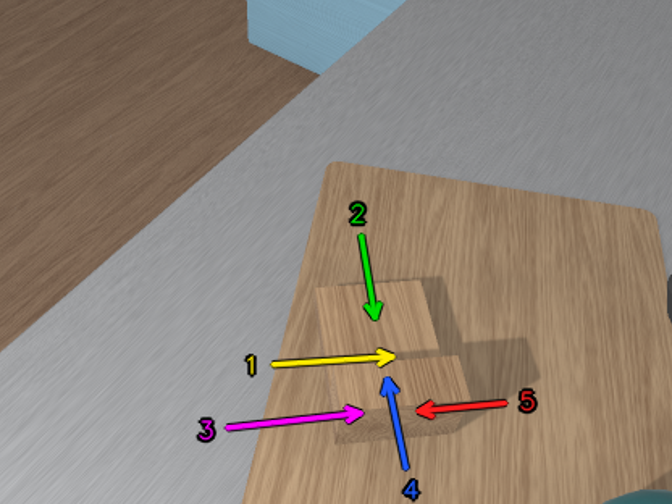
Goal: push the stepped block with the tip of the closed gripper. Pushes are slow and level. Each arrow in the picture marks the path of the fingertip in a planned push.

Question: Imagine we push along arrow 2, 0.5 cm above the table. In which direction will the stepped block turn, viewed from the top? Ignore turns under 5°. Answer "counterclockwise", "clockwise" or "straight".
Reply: straight
